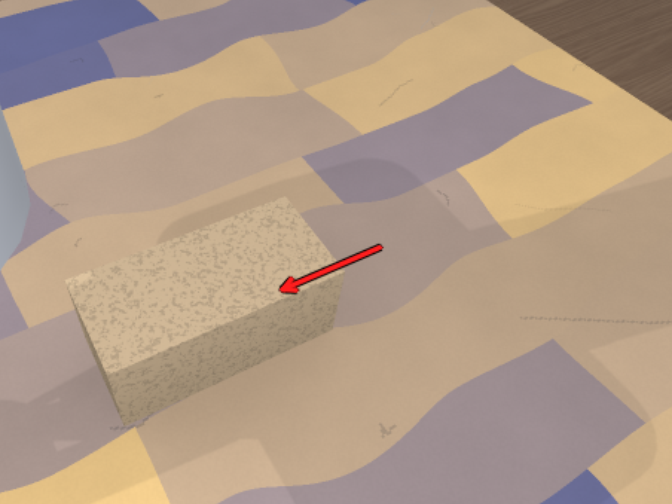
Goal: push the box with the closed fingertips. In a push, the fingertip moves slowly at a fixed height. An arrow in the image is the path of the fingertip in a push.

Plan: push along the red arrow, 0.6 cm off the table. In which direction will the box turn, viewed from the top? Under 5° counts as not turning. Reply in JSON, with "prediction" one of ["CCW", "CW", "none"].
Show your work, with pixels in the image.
The push goes from (379, 247) to (282, 289).
In the image, it goes mostly left.
The center of mass is at (208, 306). Projected to the push's height, it's at (209, 321).
The push's line passes through the center of mass.
Pushing left, through the center of mass, slides it with almost no turn.
Answer: {"prediction": "none"}
